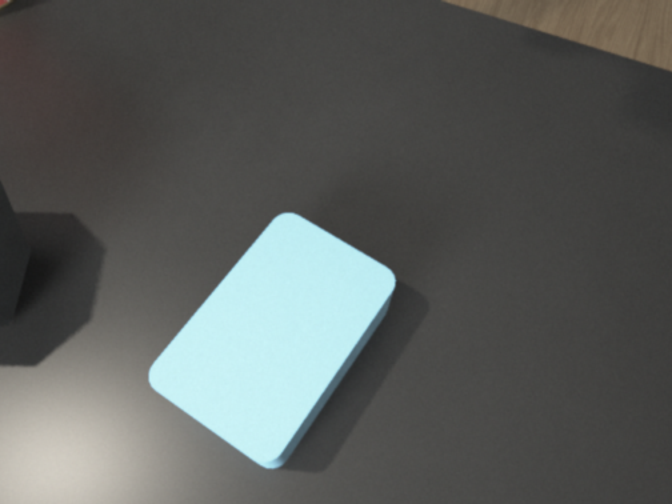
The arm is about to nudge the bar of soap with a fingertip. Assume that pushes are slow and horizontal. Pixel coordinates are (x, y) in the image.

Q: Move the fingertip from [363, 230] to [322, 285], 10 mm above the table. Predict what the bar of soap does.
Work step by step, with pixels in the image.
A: In the image, it goes mostly down.
The center of mass is at [280, 336].
The push's line passes through the center of mass.
Pushing down, through the center of mass, slides it with almost no turn.
Answer: It slides along with almost no turn.
